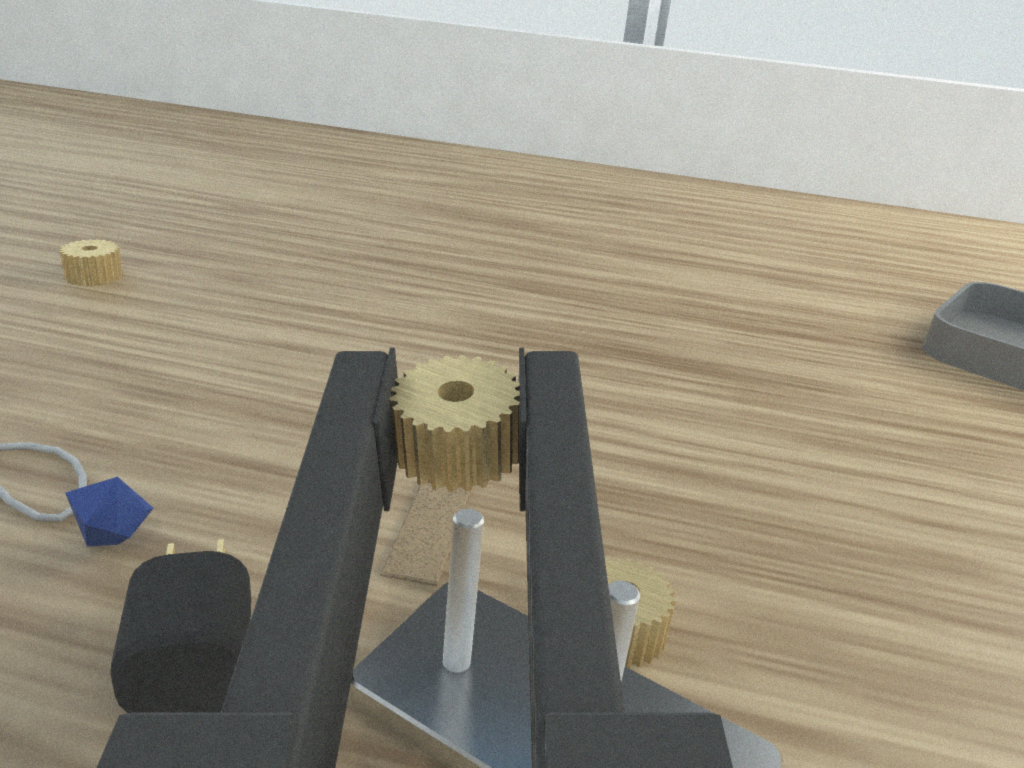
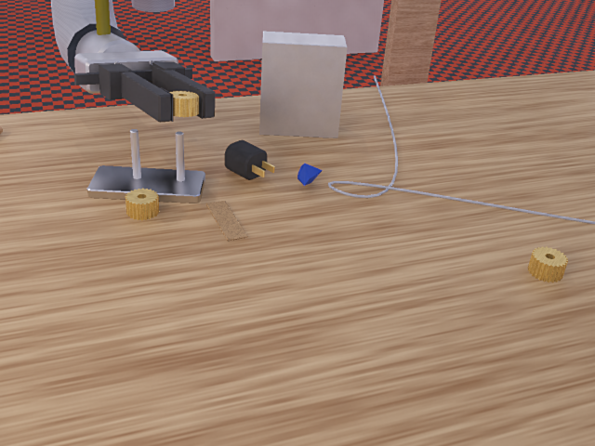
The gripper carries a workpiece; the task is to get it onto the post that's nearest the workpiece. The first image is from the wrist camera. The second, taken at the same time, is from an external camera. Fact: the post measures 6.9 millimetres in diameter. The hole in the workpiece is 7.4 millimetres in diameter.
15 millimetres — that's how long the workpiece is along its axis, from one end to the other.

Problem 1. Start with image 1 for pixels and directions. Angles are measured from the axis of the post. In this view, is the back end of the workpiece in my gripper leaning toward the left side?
Yes

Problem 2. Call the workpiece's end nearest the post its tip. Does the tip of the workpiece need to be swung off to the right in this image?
No.

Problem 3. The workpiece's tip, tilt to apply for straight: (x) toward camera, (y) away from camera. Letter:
x

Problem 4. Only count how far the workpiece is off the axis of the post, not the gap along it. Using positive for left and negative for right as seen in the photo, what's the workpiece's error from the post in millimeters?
+3.4 mm

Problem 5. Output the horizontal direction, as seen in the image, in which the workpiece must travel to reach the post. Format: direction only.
right

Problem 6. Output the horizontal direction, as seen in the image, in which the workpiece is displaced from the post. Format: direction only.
left
